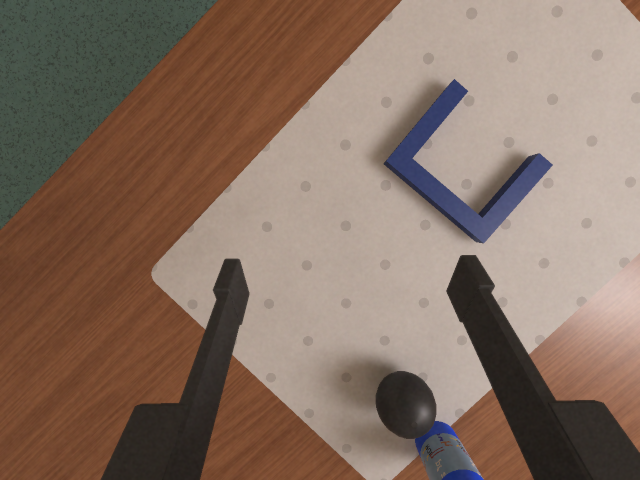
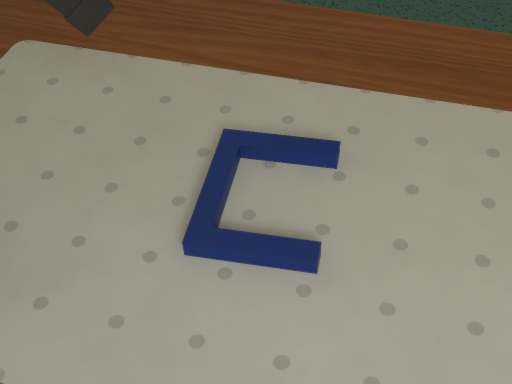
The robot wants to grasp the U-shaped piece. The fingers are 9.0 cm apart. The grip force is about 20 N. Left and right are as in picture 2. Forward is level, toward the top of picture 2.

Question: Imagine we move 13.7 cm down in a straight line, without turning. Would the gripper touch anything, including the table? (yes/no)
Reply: yes
